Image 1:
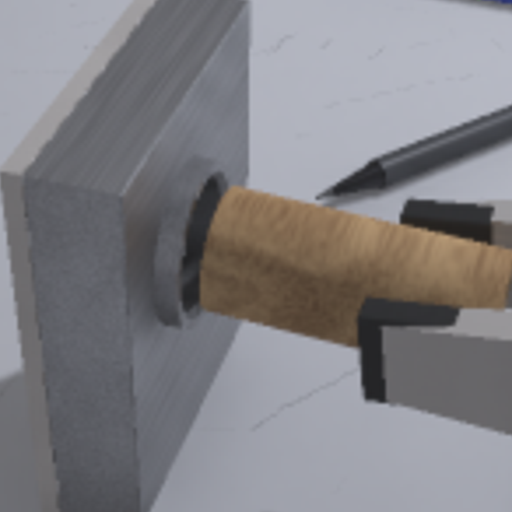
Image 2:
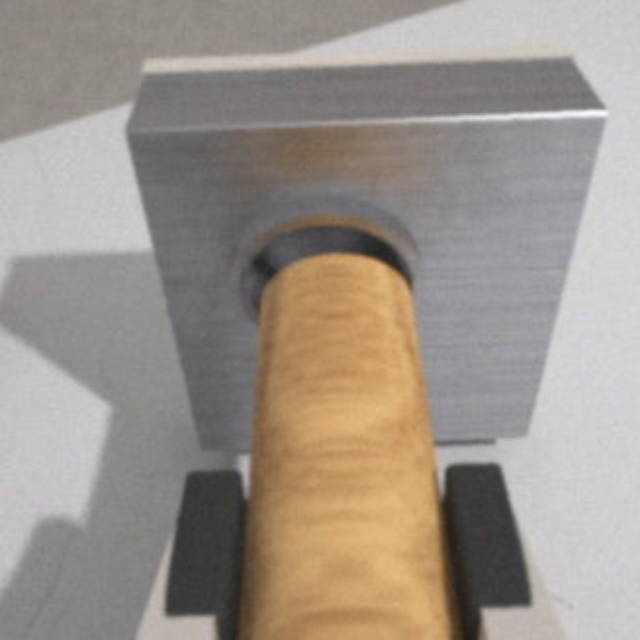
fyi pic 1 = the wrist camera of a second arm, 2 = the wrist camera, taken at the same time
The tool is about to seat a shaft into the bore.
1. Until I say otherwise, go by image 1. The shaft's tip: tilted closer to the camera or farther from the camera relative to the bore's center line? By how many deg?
Closer, 1 degree
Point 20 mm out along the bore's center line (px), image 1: (305, 265)
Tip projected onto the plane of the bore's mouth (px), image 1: (208, 246)
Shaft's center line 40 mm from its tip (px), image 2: (346, 563)
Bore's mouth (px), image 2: (325, 291)
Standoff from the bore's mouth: 2 mm
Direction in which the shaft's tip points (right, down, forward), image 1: [-0.95, -0.24, 0.20]
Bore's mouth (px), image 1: (205, 245)
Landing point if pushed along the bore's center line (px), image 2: (335, 296)
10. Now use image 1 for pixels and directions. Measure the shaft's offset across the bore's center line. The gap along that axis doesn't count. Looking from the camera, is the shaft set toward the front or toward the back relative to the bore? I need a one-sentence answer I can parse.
It is set toward the back.
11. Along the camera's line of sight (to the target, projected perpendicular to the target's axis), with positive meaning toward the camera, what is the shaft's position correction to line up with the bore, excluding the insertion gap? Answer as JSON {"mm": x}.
{"mm": 2}
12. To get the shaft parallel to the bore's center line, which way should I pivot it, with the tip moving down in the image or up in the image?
Down
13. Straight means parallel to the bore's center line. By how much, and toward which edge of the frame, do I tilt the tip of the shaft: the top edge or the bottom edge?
2° toward the bottom edge
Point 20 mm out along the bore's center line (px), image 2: (329, 391)
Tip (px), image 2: (336, 306)
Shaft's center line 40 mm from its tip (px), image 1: (420, 296)
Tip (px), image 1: (220, 248)
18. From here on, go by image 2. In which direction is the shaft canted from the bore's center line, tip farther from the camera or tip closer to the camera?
Closer
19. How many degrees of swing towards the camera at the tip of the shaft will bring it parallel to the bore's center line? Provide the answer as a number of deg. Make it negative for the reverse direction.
-2
